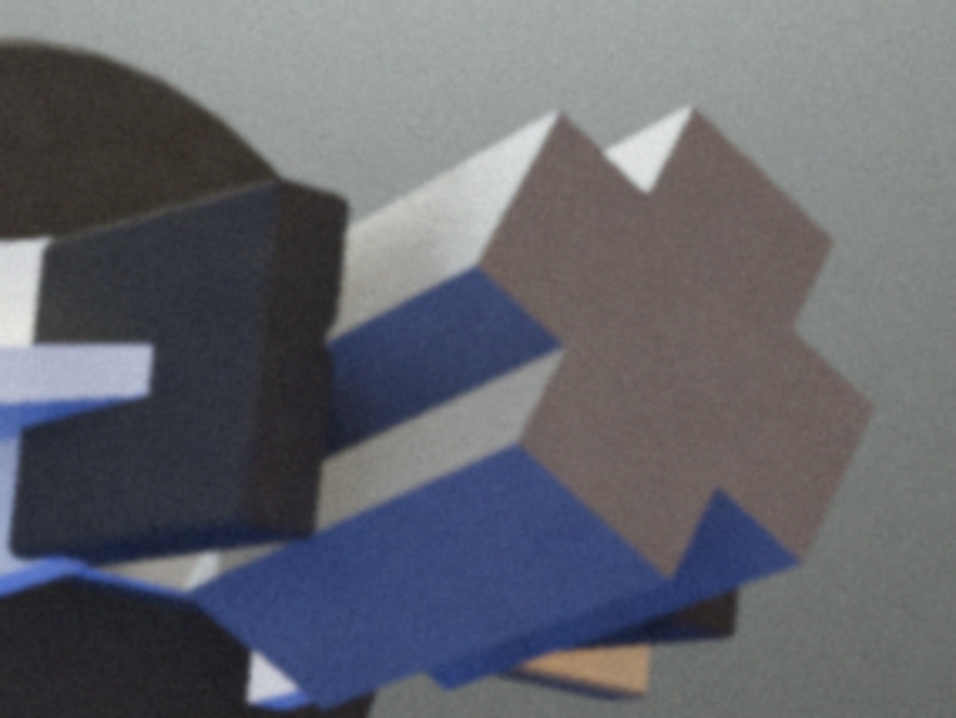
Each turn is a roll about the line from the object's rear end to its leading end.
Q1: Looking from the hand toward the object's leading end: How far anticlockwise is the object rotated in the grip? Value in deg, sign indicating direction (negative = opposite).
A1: 30
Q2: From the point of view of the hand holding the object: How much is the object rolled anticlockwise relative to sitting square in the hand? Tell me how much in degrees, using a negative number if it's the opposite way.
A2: 30
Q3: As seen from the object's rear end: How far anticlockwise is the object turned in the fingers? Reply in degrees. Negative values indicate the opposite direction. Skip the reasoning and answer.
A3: 30
